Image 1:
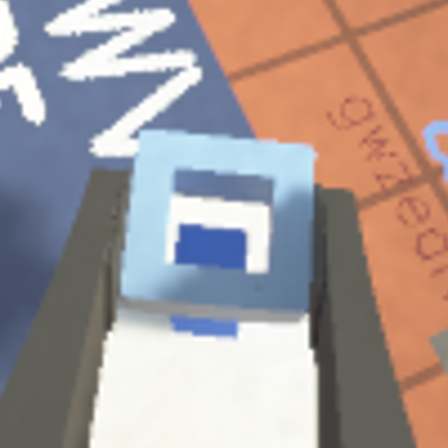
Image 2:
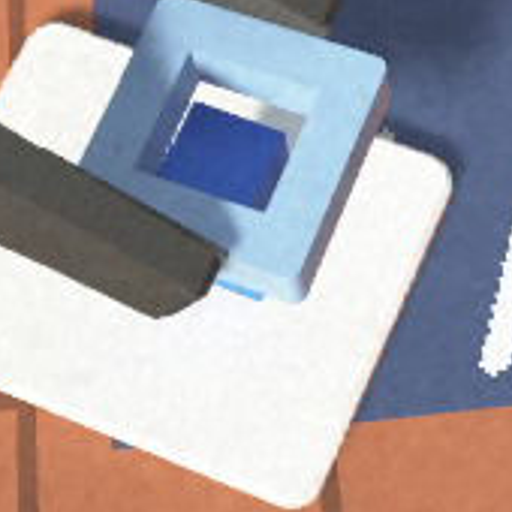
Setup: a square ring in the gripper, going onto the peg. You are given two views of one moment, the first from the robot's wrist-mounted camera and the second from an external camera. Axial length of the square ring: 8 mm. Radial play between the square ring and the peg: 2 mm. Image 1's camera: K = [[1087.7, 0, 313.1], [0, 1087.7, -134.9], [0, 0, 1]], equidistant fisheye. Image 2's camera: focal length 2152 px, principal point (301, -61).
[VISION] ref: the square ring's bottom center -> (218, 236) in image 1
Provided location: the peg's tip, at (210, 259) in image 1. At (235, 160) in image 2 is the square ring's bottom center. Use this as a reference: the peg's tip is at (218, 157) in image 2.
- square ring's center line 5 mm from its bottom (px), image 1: (219, 225)
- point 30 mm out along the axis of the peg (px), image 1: (215, 180)
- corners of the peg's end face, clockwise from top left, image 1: (178, 222), (249, 230), (243, 296), (169, 288)
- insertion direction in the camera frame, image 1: [-0.10, 0.66, 0.75]
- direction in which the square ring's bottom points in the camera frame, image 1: [-0.13, 0.64, 0.76]
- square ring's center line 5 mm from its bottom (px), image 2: (229, 140)
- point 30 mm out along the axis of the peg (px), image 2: (190, 24)
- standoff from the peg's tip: 3.1 mm
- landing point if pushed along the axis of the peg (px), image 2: (238, 172)
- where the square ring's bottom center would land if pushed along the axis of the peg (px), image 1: (217, 243)
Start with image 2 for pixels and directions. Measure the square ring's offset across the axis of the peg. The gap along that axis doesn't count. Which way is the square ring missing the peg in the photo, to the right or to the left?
It's missing it to the right.
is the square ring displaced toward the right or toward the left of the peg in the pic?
toward the right
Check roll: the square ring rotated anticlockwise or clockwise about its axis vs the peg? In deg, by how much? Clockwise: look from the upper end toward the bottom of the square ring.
1 degree anticlockwise
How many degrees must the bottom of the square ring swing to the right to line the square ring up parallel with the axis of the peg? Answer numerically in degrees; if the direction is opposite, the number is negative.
-2
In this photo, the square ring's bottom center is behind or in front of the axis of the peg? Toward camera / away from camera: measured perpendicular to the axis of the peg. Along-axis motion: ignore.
in front
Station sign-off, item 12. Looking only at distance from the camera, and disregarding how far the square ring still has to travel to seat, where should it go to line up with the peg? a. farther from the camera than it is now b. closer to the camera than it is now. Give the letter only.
a
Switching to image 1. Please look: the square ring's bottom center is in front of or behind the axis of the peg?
behind
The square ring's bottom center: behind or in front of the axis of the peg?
behind
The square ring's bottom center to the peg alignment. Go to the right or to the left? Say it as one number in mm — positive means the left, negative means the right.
1.0
